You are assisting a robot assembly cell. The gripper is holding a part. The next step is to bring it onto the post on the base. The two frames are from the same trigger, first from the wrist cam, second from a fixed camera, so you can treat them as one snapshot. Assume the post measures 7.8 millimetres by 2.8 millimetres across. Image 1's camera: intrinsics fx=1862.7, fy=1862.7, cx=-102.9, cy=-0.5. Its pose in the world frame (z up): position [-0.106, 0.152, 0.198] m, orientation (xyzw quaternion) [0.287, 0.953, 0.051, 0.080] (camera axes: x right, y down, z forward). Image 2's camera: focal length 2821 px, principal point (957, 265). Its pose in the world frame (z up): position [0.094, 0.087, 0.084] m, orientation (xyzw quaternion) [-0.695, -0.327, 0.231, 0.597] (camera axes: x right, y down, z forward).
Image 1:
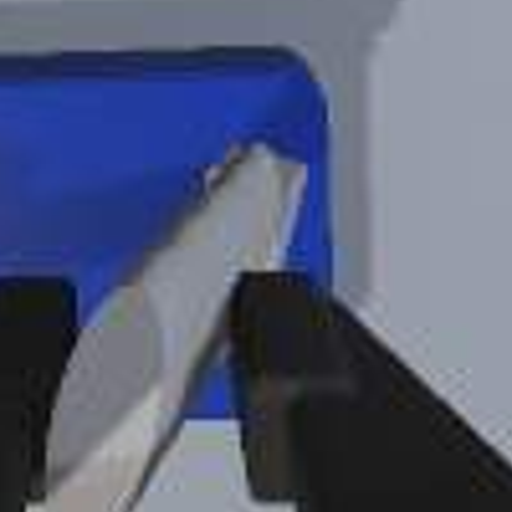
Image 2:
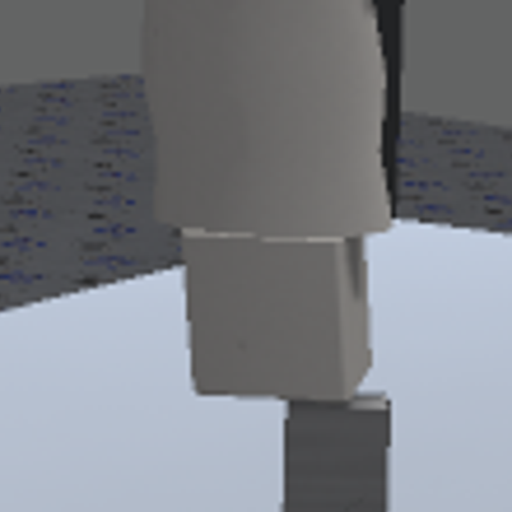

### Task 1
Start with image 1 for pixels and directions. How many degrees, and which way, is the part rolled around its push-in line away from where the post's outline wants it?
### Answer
15° clockwise.
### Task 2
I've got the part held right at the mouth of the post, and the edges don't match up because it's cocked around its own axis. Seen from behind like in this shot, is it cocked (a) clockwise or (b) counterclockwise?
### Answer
a
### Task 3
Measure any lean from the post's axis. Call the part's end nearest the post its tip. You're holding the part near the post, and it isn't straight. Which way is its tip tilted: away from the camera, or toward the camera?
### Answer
away
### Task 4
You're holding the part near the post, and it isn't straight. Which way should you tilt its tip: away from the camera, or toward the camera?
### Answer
toward
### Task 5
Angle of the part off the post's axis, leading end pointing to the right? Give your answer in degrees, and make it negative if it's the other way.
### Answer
10
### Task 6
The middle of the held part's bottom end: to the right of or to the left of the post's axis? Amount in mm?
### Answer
1.0 mm right
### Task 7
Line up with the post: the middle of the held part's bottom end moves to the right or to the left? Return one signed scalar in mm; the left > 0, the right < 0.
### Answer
1.0
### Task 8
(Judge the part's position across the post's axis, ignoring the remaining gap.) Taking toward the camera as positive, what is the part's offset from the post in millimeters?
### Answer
4.0 mm
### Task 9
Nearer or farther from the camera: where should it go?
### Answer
farther
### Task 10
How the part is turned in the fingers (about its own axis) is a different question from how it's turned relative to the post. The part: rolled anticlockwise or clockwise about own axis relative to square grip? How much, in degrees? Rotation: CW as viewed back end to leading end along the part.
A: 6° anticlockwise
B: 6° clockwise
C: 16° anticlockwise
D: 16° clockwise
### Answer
D
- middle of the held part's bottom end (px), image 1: (254, 218)
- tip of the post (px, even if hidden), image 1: (252, 259)
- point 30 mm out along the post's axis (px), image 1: (278, 372)
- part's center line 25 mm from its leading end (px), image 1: (211, 276)
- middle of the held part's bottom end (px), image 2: (283, 381)
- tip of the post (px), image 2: (338, 395)
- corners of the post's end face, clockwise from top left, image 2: (292, 391), (385, 393), (385, 399), (291, 397)
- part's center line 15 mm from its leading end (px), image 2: (271, 196)
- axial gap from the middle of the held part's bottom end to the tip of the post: 0.9 mm
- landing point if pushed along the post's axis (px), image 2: (283, 393)
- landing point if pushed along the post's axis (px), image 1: (253, 215)
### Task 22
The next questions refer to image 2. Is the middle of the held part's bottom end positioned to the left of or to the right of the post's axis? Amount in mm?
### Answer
4.1 mm left
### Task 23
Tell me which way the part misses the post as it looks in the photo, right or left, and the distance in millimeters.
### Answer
Left, 4.1 millimeters
